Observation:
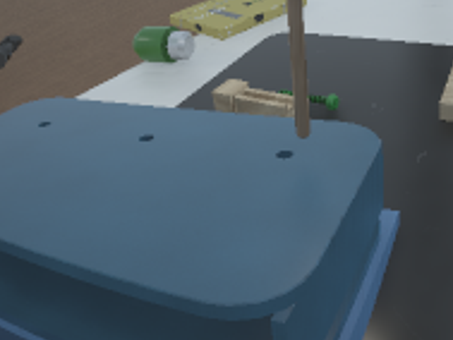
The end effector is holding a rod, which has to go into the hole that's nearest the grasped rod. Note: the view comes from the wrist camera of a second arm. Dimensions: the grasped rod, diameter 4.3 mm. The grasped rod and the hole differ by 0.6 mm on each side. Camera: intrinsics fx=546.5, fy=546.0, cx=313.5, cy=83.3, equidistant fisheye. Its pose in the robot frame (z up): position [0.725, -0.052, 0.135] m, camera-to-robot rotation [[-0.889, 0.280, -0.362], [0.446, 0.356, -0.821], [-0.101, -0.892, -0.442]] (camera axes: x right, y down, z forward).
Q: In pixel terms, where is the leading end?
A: (303, 137)
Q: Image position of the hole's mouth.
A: (284, 154)
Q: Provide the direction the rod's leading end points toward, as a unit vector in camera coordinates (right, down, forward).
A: [0.06, 0.95, 0.32]
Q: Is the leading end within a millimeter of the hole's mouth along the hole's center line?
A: No
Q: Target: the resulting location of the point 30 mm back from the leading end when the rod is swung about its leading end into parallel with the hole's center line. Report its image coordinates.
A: (296, 37)
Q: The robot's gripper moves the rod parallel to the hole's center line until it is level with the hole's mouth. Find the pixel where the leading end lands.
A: (304, 157)
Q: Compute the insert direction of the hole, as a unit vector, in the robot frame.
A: [0.10, 0.10, -0.99]
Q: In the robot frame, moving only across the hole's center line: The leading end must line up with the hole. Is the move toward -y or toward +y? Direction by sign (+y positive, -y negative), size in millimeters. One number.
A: -5
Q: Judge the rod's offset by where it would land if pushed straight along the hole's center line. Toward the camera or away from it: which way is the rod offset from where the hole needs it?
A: Toward
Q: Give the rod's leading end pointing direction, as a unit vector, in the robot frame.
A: [0.10, 0.10, -0.99]
